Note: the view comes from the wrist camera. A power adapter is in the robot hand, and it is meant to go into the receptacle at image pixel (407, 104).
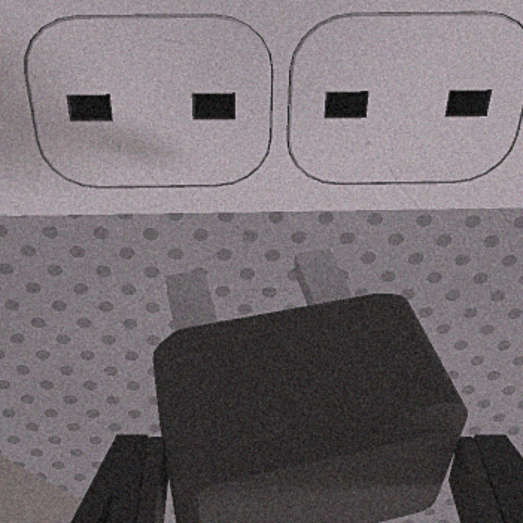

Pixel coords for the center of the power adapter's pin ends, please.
(249, 268)
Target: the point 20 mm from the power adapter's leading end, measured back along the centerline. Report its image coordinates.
(281, 364)
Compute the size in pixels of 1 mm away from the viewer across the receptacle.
4.9
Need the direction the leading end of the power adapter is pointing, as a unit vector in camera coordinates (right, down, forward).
[-0.24, -0.61, 0.76]
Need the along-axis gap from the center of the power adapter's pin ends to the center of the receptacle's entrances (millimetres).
21 mm
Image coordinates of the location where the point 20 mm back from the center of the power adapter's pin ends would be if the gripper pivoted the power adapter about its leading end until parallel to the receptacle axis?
(253, 357)
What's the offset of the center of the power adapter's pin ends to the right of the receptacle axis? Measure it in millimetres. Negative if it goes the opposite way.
-33
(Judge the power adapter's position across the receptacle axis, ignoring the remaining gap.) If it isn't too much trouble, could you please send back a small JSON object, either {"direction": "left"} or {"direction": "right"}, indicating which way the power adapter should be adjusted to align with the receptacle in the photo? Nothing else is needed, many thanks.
{"direction": "right"}
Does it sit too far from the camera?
Yes.
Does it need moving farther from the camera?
No.
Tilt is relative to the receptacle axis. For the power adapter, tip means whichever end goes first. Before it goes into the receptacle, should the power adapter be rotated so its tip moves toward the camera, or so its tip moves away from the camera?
It should be rotated so its tip moves away from the camera.
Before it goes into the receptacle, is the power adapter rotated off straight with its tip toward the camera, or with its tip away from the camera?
It's rotated with its tip toward the camera.
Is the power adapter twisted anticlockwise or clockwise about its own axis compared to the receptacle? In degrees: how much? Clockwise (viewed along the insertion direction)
0°
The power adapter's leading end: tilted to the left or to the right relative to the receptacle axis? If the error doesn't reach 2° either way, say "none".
Left
